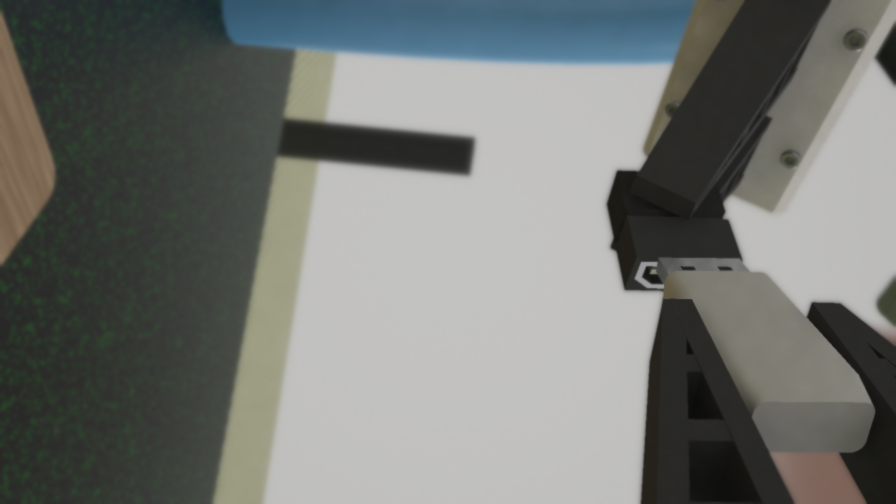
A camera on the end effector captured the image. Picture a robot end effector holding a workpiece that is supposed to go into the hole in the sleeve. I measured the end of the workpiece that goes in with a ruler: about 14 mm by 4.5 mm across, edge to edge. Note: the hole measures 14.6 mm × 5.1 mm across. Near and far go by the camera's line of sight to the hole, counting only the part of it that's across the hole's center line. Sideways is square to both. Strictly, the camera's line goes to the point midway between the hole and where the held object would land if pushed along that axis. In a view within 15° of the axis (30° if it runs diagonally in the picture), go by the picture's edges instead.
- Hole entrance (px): (682, 275)
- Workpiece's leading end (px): (696, 269)
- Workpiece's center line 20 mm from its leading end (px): (738, 328)
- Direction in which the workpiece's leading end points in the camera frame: [-0.02, -0.42, 0.91]
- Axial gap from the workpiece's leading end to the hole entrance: 2.8 mm
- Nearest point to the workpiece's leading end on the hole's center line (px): (685, 288)
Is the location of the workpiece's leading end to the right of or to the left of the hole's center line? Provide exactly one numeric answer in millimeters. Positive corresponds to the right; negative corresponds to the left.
2.6
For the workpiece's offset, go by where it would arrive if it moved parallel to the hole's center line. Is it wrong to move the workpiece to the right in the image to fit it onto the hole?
Yes
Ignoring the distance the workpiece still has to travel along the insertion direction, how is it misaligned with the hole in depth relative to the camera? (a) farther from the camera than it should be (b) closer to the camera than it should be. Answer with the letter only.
b
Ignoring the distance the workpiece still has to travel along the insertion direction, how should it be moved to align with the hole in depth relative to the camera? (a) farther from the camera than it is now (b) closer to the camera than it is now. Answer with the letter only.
a
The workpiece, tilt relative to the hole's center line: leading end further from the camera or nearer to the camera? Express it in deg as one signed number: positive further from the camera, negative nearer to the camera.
23
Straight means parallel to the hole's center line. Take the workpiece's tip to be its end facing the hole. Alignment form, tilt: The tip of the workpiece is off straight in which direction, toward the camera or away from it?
The tip is off straight by 23° away from the camera.
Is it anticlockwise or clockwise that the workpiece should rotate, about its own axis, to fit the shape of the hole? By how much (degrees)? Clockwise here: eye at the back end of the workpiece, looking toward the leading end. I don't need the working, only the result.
2° clockwise
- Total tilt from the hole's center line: 25°
